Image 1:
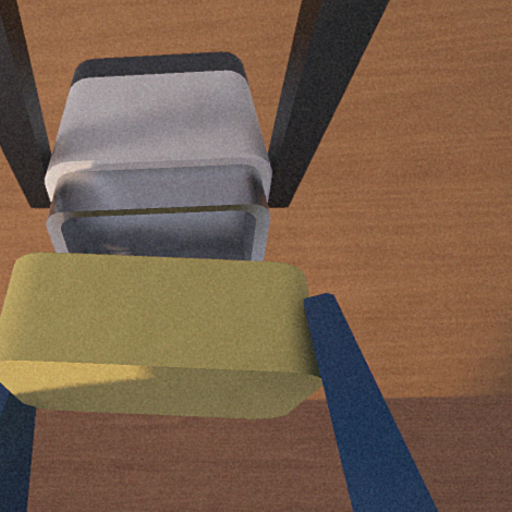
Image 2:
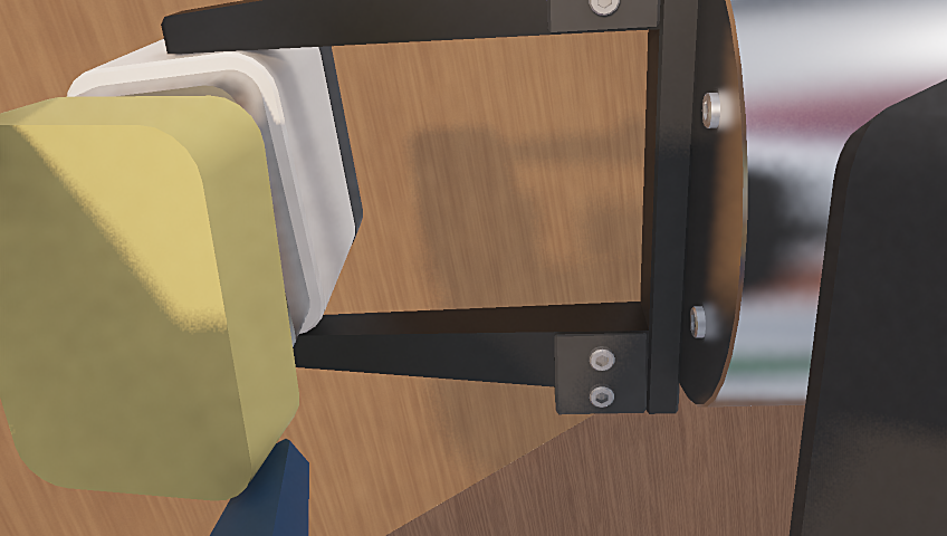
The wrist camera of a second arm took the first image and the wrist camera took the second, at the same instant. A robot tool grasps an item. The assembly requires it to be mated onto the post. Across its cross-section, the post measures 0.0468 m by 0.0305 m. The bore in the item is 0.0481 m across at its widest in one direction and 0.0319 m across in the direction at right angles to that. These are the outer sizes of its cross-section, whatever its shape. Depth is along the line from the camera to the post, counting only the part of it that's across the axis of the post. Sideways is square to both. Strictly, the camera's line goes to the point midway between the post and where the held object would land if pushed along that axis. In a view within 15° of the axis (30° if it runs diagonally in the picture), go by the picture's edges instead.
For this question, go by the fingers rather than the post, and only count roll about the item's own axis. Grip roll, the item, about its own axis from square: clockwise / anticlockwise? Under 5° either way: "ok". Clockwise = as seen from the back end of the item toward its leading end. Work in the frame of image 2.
Clockwise

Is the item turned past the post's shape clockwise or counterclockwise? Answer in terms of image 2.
clockwise

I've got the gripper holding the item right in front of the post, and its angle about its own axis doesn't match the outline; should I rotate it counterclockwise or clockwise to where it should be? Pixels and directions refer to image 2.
Rotate it 5° counterclockwise.

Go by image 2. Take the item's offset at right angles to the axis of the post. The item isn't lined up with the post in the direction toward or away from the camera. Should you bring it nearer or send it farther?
Farther

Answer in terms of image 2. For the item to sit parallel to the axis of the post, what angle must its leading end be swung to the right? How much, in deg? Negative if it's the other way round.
-7

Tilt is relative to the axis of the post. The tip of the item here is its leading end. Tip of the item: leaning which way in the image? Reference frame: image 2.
Right

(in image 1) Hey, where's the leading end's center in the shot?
(158, 298)

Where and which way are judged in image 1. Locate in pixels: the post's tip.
(160, 254)

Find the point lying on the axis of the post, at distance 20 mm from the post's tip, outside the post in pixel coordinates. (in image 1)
(160, 338)

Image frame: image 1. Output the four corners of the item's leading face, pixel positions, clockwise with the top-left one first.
(6, 249), (314, 262), (269, 334), (46, 324)

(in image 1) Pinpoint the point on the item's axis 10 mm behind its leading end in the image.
(156, 350)

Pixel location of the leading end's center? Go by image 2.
(170, 273)

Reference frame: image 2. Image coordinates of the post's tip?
(176, 239)

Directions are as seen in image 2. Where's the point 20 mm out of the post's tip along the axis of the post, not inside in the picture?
(124, 295)

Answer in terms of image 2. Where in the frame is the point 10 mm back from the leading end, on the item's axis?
(131, 302)

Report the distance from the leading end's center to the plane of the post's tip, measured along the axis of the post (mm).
14

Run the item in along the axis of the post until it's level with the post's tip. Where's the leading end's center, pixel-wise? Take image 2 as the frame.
(202, 236)

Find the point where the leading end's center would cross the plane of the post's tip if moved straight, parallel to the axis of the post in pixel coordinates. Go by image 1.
(159, 242)

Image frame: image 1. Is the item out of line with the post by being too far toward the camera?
Yes

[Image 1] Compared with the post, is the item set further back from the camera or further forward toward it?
Further forward
